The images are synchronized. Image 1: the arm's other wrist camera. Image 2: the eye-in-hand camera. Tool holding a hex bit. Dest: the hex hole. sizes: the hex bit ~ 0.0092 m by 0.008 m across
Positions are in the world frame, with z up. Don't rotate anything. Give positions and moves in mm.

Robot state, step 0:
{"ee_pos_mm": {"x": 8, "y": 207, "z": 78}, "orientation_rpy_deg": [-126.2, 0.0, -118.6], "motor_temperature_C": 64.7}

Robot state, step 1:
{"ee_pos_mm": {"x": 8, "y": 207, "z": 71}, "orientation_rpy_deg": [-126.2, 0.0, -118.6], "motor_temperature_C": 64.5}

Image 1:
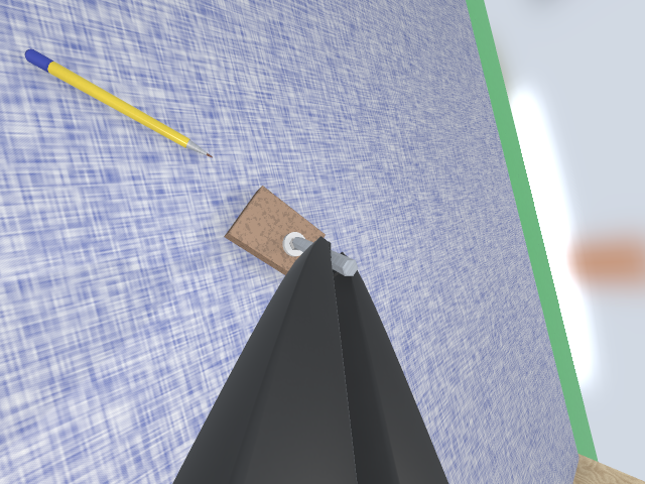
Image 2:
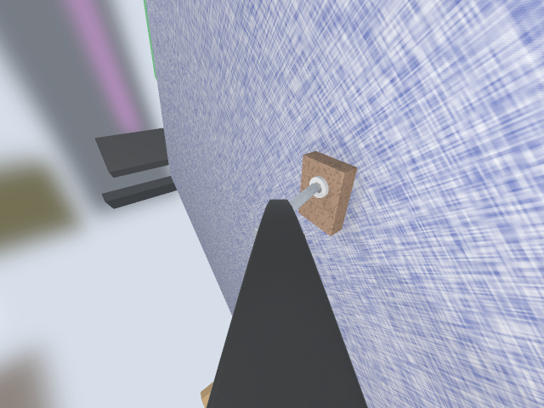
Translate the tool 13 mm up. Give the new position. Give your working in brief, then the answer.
Now at {"x": 8, "y": 207, "z": 71}
Move by {"x": 0, "y": 0, "z": 13}
x: 8 + 0 = 8
y: 207 + 0 = 207
z: 71 + 13 = 84
So: {"x": 8, "y": 207, "z": 84}
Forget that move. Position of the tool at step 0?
{"x": 8, "y": 207, "z": 78}
